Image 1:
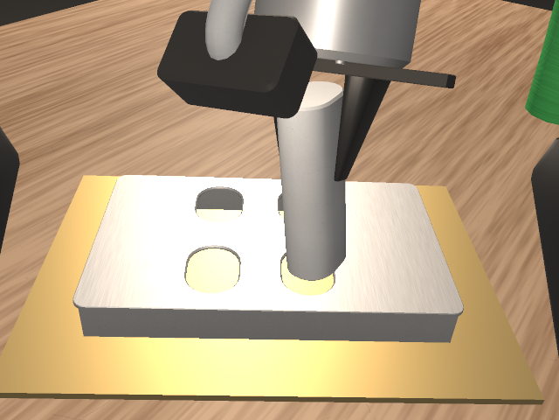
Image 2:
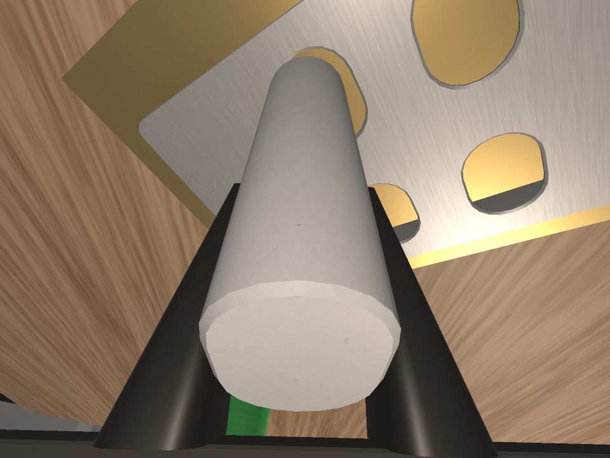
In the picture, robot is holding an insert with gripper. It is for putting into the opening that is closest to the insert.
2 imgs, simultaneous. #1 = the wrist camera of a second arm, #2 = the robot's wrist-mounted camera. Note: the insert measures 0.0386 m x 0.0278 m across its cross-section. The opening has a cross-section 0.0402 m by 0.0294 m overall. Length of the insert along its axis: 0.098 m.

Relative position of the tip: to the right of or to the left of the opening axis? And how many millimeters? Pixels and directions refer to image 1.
5 mm right
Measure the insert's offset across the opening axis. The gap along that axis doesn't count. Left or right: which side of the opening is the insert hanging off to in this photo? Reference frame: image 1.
right
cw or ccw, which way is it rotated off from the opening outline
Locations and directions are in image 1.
cw
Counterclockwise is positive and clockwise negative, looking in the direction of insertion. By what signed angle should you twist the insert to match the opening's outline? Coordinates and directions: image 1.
+33°
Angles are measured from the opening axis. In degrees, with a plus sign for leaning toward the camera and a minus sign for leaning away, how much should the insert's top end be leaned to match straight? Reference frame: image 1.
+3°
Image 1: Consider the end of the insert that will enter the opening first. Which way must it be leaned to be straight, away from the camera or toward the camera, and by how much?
Away from the camera, 3°
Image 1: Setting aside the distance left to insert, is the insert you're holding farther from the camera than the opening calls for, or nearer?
Nearer
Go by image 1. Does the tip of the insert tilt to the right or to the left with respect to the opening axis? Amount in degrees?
7 degrees right
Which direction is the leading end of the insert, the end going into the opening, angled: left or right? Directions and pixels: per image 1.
right
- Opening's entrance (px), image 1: (307, 270)
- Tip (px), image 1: (316, 261)
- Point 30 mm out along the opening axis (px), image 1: (311, 228)
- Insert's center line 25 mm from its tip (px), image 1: (315, 223)
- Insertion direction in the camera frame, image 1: [-0.05, 0.82, 0.57]
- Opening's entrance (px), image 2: (322, 103)
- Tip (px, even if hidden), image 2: (306, 111)
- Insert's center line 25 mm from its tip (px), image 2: (305, 141)
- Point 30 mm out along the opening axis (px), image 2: (312, 136)
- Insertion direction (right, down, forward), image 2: [0.15, -0.66, 0.74]
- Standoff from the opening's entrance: 9 mm
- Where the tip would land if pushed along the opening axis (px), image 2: (309, 102)
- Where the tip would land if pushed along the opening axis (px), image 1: (315, 273)
